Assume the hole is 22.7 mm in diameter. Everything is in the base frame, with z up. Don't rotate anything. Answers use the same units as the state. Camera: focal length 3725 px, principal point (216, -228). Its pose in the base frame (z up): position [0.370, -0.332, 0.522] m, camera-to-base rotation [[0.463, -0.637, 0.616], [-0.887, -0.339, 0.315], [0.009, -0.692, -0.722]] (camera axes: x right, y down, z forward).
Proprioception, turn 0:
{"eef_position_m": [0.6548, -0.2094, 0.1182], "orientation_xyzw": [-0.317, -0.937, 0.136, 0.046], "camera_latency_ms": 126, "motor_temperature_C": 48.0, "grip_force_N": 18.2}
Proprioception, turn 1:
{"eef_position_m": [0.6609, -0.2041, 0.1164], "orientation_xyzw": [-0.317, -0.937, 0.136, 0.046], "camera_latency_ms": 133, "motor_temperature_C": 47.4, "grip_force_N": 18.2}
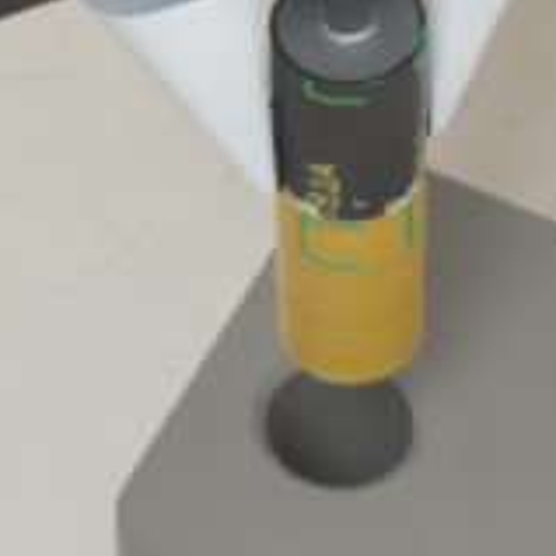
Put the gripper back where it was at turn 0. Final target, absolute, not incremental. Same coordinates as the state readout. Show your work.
Now at [0.6609, -0.2041, 0.1164]
Move by [-0.0061, -0.0053, 0.0018]
x: 0.6609 - 0.0061 = 0.6548
y: -0.2041 - 0.0053 = -0.2094
z: 0.1164 + 0.0018 = 0.1182
Answer: [0.6548, -0.2094, 0.1182]
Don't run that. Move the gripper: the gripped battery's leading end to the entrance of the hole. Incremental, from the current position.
[0.0011, 0.0014, -0.0260]
